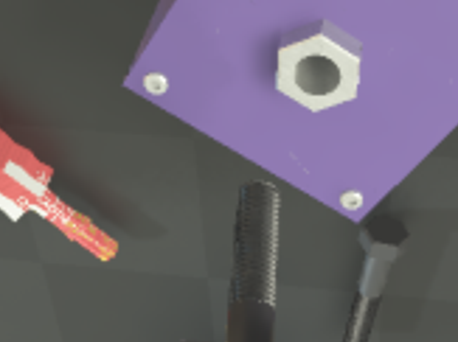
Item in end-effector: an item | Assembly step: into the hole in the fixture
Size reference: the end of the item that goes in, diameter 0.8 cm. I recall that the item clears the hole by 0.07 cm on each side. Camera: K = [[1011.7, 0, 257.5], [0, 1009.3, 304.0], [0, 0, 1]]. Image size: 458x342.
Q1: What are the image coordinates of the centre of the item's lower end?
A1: (259, 194)
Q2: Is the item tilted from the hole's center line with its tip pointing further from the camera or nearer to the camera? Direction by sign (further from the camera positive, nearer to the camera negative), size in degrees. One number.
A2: -4
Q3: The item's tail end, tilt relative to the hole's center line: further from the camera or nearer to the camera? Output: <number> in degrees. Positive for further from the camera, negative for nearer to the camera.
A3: 4
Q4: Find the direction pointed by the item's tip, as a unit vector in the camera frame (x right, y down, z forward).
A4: [0.05, -0.79, 0.61]
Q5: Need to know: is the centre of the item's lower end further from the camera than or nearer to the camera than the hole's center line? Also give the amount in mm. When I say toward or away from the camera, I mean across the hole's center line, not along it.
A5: Further, 7.6 mm
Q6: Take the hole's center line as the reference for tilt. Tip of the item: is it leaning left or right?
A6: Left.
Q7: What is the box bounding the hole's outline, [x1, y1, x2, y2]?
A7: [293, 54, 340, 95]
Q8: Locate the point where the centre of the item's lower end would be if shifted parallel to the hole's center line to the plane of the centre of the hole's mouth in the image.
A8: (283, 100)
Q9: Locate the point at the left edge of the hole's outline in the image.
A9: (293, 70)
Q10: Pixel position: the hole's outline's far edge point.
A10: (312, 95)
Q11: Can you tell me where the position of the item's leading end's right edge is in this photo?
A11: (280, 197)
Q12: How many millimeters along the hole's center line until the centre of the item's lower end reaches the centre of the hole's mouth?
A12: 29.0 mm
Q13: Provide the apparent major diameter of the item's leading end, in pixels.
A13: 42 px
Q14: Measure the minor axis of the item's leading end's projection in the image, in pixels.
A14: 29 px
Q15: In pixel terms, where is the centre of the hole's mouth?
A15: (316, 75)
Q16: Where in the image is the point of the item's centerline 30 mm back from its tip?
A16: (250, 327)
